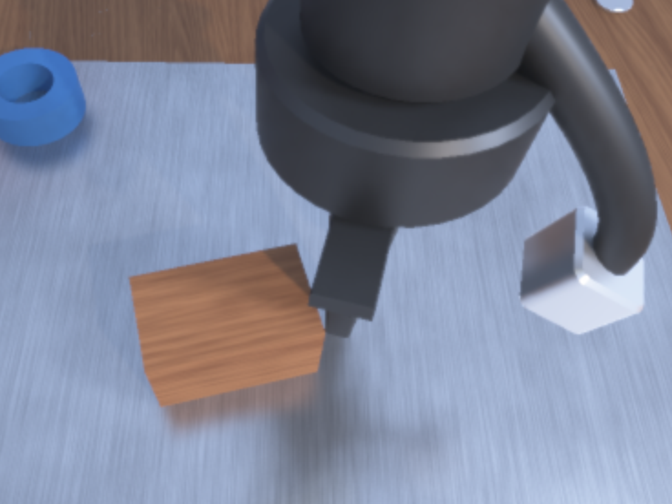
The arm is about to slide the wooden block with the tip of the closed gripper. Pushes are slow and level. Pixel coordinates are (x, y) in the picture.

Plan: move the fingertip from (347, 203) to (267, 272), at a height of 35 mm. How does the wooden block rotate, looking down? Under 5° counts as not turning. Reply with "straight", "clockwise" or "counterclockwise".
straight
